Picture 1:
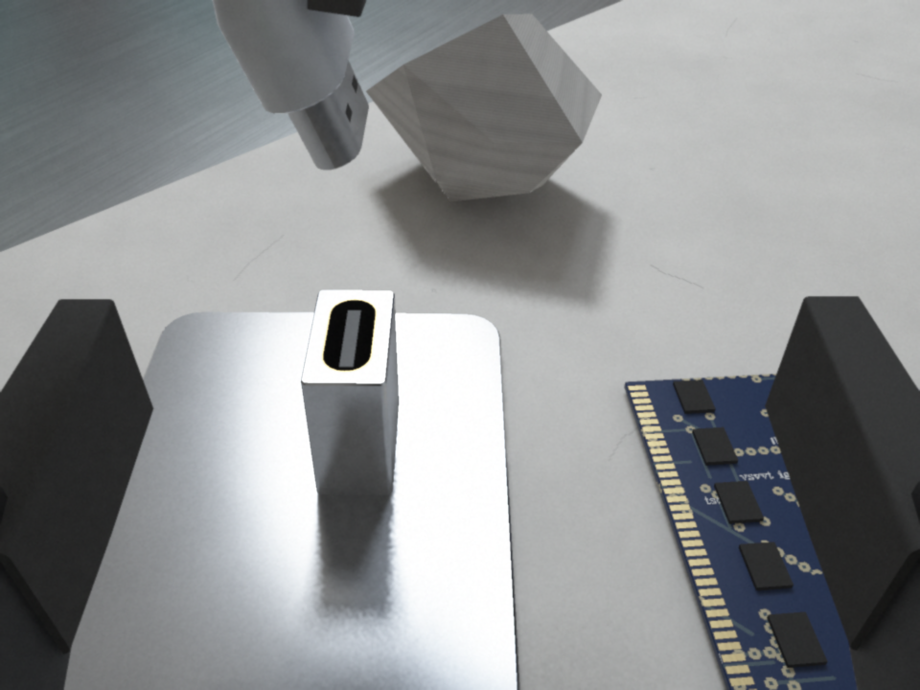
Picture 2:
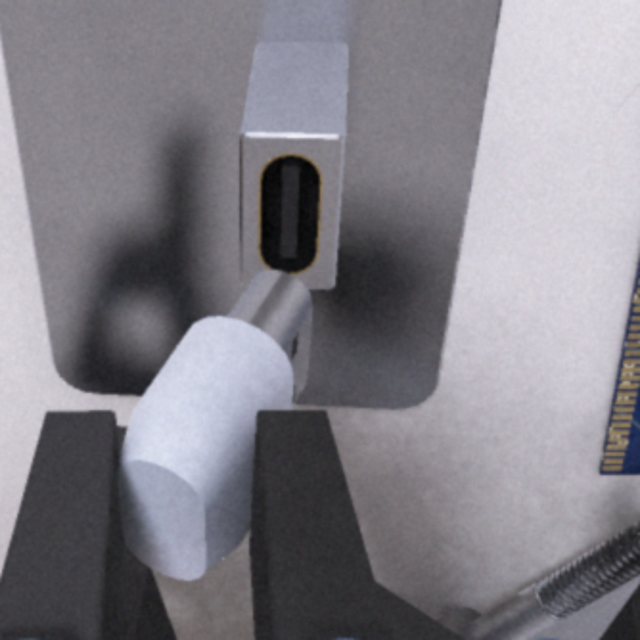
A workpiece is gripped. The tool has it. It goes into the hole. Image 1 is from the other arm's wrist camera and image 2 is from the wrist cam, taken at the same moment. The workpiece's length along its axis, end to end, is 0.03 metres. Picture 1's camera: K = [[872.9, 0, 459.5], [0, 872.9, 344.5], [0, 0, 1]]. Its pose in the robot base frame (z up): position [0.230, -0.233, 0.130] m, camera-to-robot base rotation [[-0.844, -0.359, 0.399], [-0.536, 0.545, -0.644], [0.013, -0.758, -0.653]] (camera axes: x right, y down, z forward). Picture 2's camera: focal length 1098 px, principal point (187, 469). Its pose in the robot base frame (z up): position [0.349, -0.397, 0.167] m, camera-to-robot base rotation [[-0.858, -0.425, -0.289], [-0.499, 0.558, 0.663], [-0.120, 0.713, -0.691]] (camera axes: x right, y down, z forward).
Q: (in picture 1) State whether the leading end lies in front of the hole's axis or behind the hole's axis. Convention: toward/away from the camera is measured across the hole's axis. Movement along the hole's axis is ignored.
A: behind

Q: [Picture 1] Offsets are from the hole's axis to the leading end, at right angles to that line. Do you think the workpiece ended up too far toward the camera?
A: No

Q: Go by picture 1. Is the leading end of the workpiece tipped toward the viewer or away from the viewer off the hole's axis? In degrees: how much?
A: away, 1°

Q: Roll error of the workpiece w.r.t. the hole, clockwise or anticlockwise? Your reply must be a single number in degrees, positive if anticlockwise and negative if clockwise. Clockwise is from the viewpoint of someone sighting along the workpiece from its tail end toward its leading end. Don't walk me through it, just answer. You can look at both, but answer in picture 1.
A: -2

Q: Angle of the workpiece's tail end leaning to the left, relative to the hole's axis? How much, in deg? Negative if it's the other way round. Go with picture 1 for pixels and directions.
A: 20
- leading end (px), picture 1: (343, 135)
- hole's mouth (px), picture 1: (350, 333)
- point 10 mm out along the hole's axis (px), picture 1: (345, 287)
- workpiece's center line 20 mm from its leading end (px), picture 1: (283, 14)
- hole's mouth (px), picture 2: (289, 216)
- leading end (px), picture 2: (280, 333)
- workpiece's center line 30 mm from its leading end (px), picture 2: (163, 521)
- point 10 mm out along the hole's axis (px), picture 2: (285, 257)
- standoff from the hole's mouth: 34.3 mm
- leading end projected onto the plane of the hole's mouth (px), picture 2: (295, 176)
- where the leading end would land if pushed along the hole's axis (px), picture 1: (357, 310)
